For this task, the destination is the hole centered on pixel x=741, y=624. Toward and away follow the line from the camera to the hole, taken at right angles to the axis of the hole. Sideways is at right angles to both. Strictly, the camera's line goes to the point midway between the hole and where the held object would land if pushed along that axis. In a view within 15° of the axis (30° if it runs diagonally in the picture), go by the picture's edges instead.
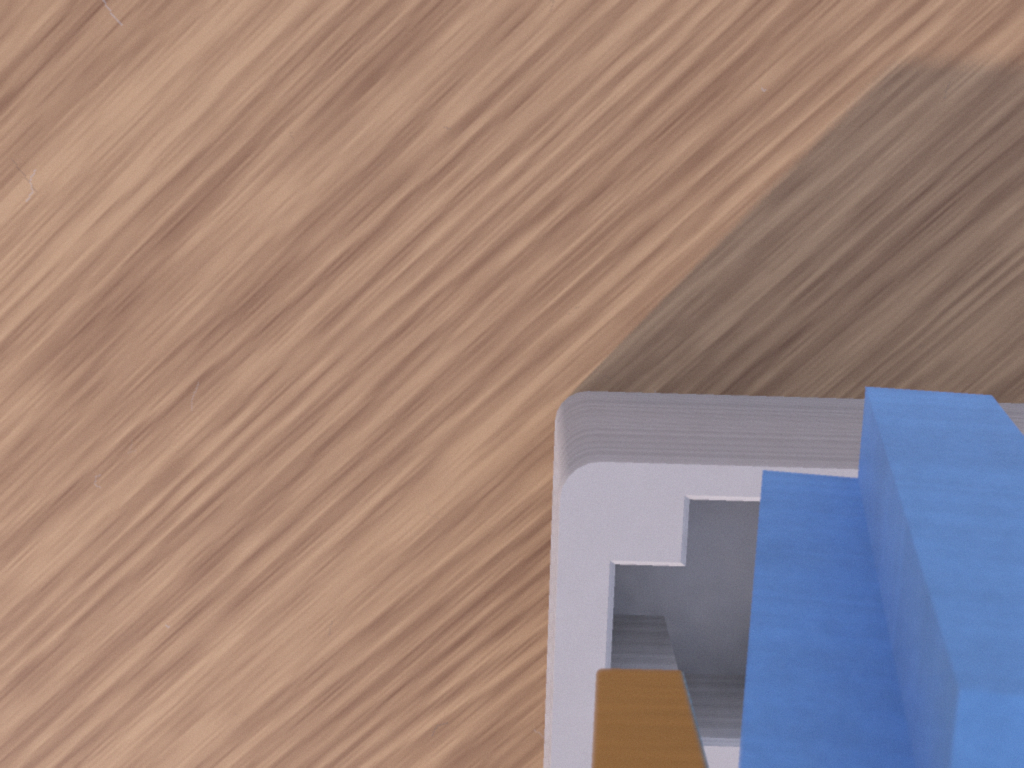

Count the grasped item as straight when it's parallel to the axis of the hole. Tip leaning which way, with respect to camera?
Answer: Away from the camera.
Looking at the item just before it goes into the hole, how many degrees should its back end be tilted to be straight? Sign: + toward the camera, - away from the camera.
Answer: -7°
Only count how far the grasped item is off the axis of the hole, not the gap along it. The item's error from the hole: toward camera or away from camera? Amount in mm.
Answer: Toward camera, 19.8 mm.
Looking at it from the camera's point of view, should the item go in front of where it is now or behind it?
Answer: behind
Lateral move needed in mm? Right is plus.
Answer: -27.3 mm
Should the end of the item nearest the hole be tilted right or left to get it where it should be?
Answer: left
